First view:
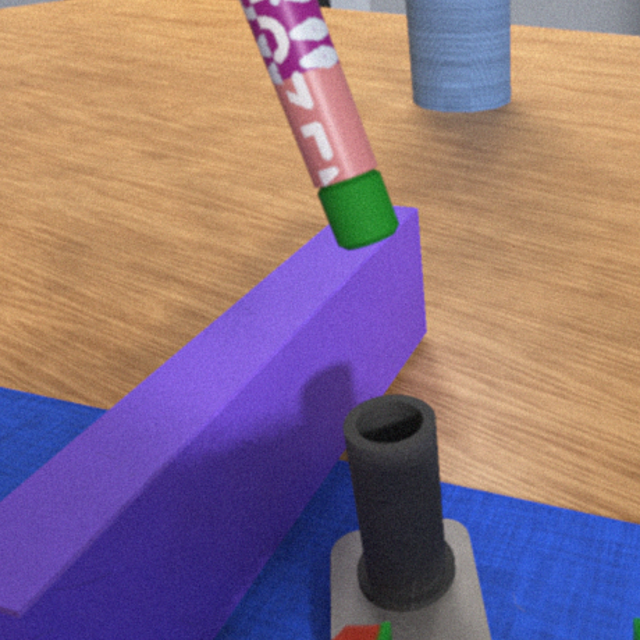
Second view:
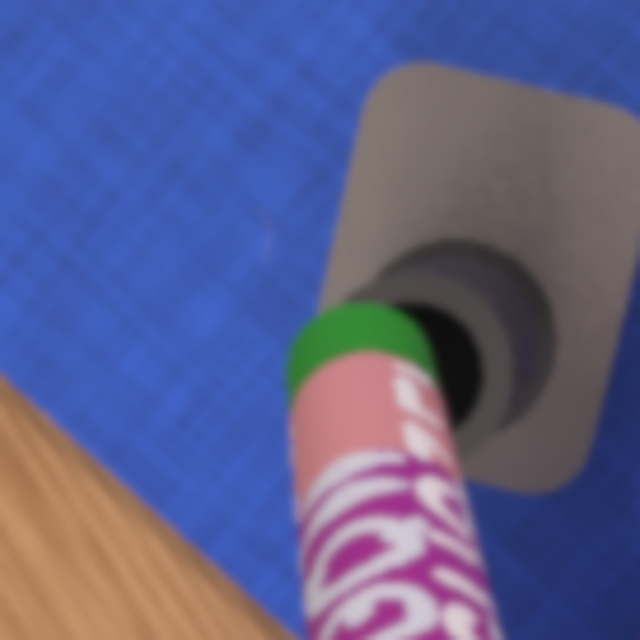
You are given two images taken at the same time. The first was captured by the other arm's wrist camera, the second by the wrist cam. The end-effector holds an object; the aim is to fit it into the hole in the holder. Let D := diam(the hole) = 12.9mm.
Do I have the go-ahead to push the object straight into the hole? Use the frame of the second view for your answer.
No. Tilt the object's rear end 11° to the left and 17° toward the top of the picture, pivoting on its leading end. Move the object 3.9 mm toward the bottom of the picture. Then guide it straight in.
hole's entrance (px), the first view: (389, 421)
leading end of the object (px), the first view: (371, 240)
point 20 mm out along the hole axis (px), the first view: (379, 332)
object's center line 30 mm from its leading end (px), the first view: (295, 44)
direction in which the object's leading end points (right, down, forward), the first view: [0.31, 0.89, 0.35]
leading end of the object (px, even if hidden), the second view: (357, 366)
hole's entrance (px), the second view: (412, 373)
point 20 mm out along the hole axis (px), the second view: (384, 395)
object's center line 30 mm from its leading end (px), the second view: (390, 559)
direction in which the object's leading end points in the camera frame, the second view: [-0.10, -0.43, 0.90]
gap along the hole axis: 39.4 mm
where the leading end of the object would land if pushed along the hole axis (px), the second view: (418, 329)
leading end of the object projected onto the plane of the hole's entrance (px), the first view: (392, 434)
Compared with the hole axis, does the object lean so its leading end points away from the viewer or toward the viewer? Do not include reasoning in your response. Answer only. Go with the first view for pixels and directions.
toward
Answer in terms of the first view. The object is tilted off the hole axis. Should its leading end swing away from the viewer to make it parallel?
yes
